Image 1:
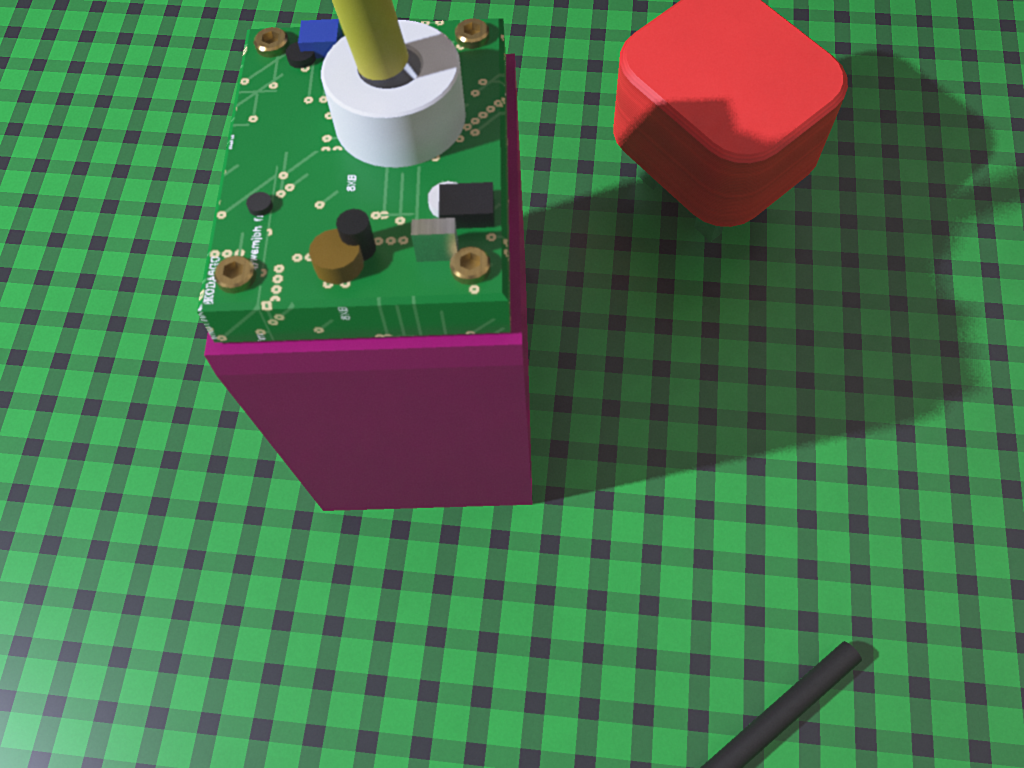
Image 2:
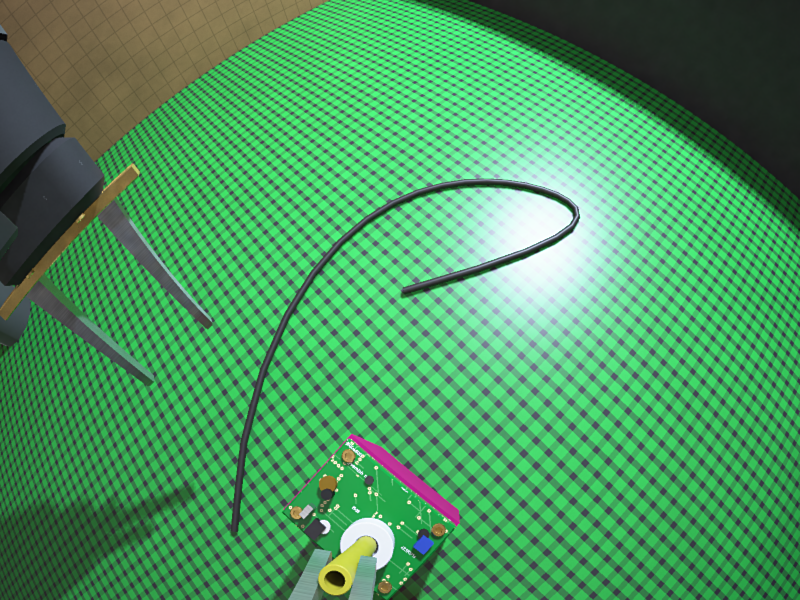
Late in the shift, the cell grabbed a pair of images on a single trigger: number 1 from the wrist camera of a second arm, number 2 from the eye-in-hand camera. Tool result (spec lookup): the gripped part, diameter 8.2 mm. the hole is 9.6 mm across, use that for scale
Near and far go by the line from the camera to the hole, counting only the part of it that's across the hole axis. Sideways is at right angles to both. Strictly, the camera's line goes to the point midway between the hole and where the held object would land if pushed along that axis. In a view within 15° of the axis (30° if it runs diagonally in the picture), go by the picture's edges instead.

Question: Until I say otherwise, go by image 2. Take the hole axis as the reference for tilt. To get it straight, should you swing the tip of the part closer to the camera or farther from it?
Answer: closer
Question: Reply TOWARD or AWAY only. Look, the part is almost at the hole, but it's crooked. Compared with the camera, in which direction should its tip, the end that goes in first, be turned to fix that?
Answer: TOWARD
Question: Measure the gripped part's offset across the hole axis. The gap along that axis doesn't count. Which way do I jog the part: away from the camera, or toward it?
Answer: away
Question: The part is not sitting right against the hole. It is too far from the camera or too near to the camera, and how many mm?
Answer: Too near to the camera, by 1.1 mm.
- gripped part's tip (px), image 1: (382, 59)
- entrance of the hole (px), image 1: (390, 65)
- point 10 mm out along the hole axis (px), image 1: (380, 12)
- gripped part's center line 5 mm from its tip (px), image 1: (374, 35)
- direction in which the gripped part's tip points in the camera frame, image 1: [0.13, 0.44, 0.89]
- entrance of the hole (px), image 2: (366, 547)
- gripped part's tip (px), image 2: (366, 545)
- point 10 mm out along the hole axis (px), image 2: (363, 553)
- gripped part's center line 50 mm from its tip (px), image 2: (347, 566)
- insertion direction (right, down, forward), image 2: [0.04, 0.34, 0.94]
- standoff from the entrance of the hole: 1.6 mm
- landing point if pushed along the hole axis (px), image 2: (366, 544)
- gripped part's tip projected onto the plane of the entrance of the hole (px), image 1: (384, 68)
